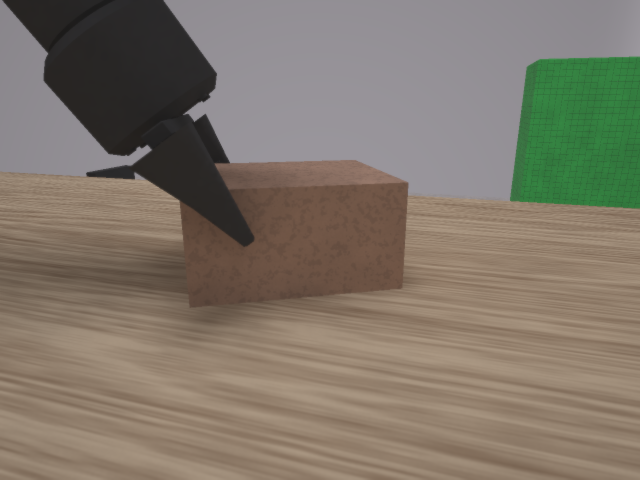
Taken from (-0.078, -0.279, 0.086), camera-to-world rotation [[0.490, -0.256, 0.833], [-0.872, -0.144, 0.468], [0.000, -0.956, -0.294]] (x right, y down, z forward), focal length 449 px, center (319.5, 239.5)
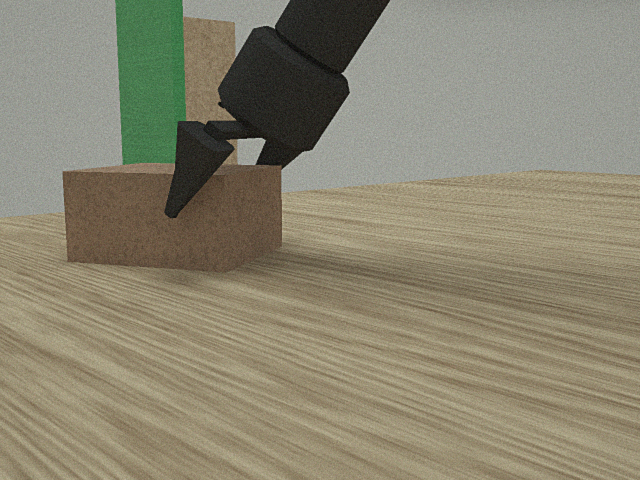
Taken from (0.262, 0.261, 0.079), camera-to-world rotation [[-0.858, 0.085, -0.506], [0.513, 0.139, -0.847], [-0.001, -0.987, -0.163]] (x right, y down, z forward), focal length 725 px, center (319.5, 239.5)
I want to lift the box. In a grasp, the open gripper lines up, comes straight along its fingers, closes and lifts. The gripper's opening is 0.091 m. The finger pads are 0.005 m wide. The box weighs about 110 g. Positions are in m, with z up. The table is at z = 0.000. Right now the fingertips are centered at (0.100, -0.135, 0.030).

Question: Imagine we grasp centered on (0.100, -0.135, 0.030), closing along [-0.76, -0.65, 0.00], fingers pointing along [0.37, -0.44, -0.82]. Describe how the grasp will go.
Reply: It's held firmly, and lifts cleanly.
